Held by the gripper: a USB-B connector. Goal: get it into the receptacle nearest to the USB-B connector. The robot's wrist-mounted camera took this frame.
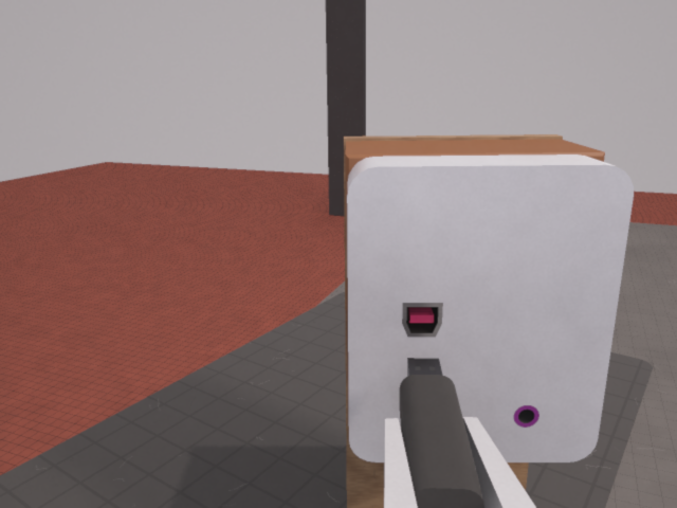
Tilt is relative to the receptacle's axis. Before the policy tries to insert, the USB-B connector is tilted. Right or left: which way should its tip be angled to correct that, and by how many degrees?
Left, 2 degrees

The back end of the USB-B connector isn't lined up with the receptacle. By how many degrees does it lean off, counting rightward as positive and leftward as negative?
-2°

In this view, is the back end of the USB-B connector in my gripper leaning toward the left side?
Yes

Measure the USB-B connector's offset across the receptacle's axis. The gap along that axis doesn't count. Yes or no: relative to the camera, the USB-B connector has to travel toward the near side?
Yes

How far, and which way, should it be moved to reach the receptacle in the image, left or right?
3.4 mm right

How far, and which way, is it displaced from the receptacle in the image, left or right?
3.4 mm left

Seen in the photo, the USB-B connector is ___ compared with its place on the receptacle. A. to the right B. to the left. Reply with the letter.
B
